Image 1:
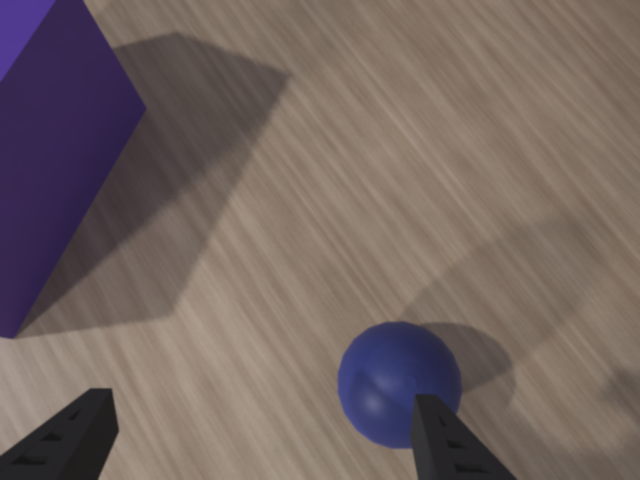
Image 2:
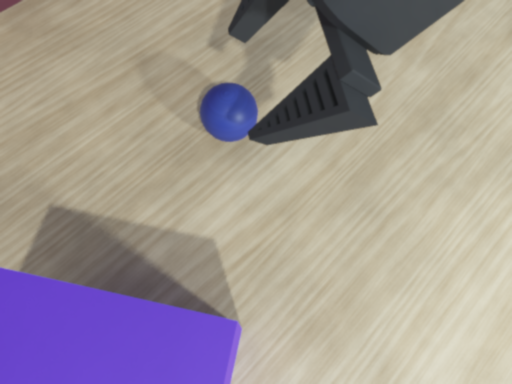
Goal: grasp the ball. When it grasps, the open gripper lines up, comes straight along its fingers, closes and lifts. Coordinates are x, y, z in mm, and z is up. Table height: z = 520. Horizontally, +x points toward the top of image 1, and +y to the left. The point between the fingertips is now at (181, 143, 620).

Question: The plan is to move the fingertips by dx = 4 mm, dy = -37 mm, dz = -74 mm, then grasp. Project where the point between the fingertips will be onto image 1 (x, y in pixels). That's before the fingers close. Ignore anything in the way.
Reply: (388, 393)

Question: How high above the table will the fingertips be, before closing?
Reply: 26 mm

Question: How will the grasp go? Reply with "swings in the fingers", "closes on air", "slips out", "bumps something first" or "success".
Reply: success
